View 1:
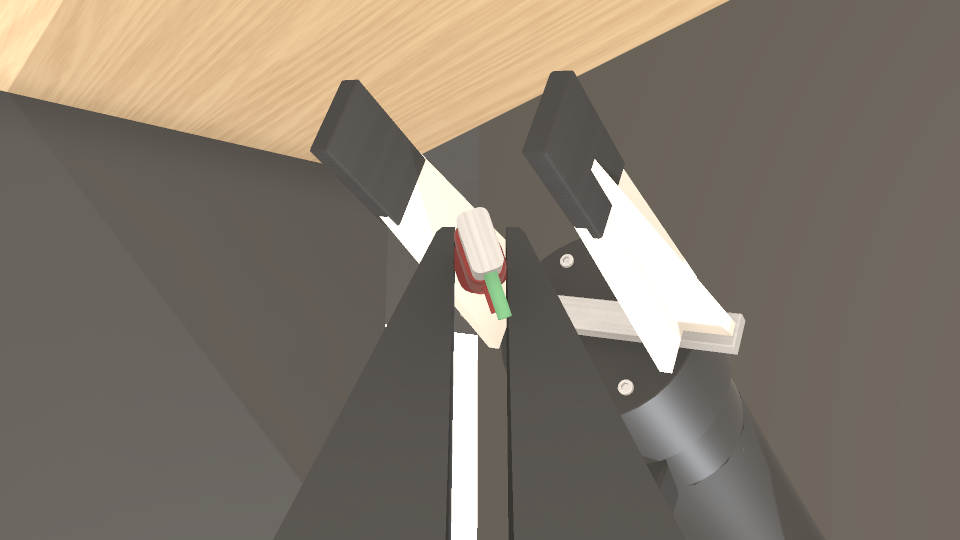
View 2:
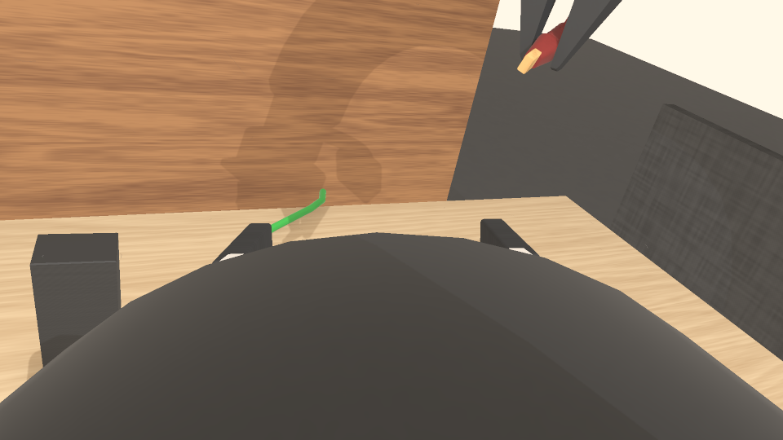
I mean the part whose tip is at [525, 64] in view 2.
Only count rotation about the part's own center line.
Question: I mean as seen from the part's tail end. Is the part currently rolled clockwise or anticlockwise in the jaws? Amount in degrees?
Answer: anticlockwise, 19 degrees
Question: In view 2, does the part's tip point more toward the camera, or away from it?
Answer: toward
